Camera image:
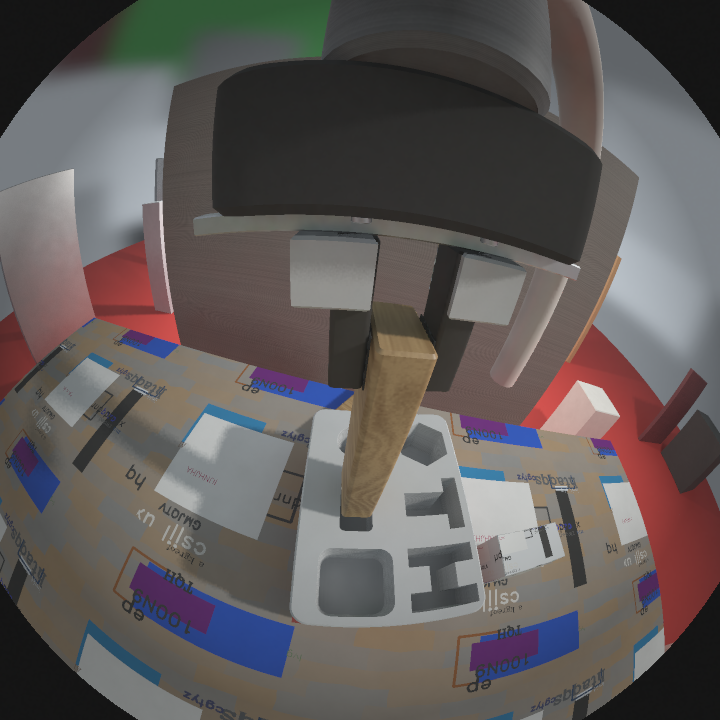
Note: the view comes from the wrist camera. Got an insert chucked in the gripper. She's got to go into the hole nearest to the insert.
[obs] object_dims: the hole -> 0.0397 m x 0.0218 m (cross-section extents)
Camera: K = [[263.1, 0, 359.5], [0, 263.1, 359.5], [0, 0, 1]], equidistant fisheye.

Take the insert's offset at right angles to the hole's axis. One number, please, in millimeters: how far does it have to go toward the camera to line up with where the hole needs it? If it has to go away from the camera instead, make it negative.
+8 mm

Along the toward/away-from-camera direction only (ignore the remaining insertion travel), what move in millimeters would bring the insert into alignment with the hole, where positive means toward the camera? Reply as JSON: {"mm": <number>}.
{"mm": 8}

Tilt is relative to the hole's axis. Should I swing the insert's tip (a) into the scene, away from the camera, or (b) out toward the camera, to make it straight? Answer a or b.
a

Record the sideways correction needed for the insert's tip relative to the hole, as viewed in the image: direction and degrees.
Right, 2°

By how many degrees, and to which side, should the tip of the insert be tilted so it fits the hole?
2° to the right

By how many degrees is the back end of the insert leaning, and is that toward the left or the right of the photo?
2°, toward the right.

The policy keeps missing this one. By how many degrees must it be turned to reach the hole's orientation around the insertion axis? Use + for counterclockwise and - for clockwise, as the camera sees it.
-2°

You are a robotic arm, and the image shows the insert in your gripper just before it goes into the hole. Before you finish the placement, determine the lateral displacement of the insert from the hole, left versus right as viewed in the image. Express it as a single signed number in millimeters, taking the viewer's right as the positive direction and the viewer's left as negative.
-2 mm
